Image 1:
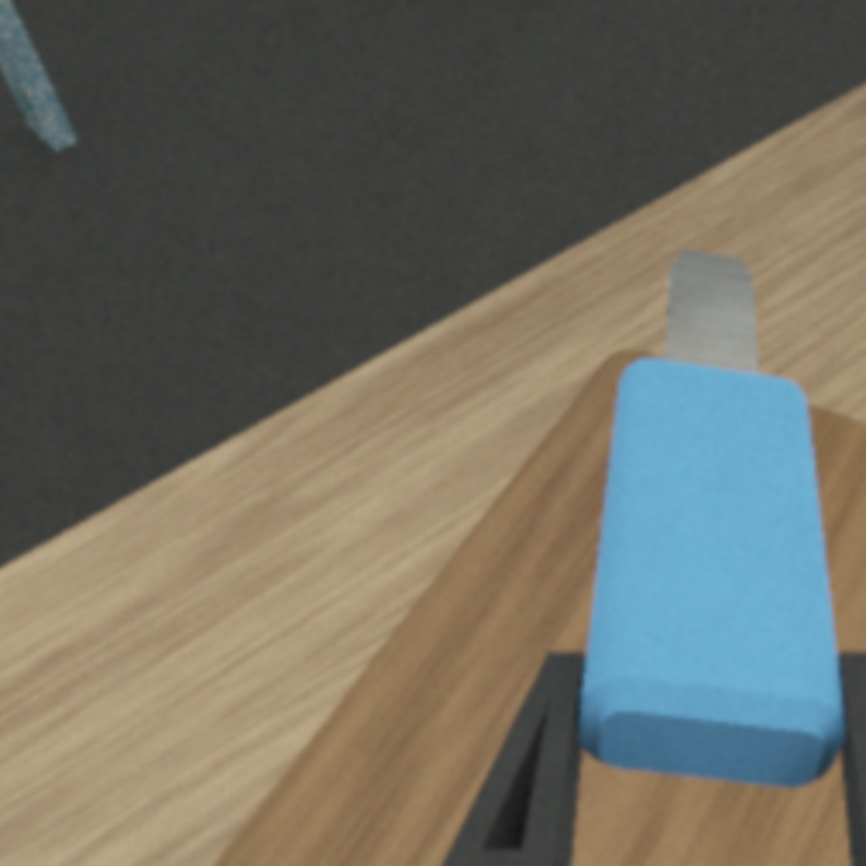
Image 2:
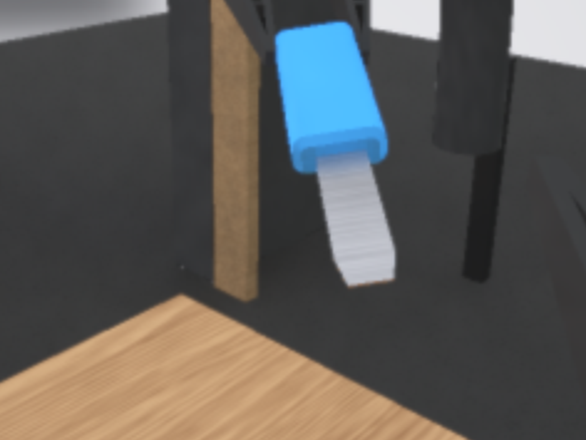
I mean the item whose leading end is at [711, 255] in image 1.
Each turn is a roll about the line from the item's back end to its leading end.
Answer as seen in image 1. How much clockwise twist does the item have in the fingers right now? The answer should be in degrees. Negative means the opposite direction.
9.5
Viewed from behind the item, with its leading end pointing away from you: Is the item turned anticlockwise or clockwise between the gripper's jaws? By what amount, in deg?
clockwise, 9.5 degrees
